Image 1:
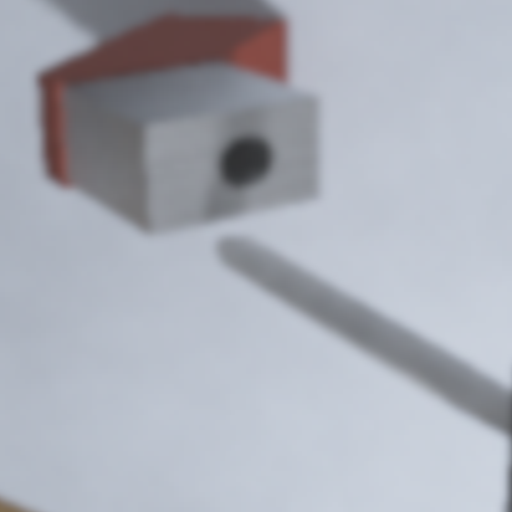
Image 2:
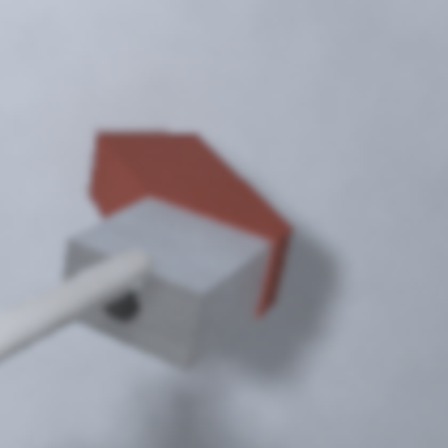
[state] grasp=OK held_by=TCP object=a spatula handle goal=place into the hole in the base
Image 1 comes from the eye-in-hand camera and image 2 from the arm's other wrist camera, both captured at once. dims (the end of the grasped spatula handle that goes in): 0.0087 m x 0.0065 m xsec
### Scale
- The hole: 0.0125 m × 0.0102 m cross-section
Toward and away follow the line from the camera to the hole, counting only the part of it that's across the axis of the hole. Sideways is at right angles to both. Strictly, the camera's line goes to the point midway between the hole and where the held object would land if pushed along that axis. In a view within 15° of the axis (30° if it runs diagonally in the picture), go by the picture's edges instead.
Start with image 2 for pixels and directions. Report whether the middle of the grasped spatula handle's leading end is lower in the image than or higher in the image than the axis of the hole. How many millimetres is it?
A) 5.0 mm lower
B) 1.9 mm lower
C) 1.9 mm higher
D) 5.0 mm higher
D
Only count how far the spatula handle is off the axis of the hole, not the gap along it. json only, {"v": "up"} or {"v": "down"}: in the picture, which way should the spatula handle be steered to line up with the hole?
{"v": "down"}
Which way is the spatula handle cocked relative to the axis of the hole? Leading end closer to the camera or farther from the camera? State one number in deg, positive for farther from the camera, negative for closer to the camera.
1
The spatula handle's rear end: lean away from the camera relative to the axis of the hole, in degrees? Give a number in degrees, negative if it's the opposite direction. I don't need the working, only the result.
-1
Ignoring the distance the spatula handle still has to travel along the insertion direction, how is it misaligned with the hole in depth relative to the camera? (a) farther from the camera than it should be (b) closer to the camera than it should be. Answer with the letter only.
b
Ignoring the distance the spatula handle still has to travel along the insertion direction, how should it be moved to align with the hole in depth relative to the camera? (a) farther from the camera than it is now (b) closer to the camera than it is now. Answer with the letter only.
a
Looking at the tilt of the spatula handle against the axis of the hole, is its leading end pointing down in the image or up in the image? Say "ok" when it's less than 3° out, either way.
ok
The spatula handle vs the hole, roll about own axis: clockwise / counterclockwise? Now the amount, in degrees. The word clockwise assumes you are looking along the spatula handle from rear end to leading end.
Unclear from this view: somewhere between 23° clockwise and 6° counterclockwise. I'd look again from closer, or from another side.
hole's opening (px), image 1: (246, 161)
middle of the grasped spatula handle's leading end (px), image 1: (227, 245)
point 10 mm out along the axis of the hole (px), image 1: (274, 173)
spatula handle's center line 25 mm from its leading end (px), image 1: (299, 289)
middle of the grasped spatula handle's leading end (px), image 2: (144, 261)
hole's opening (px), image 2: (118, 301)
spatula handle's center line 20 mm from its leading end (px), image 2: (98, 286)
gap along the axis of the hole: 3.2 mm
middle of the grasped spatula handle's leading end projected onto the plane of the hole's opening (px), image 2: (151, 257)
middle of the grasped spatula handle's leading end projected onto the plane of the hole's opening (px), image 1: (219, 240)
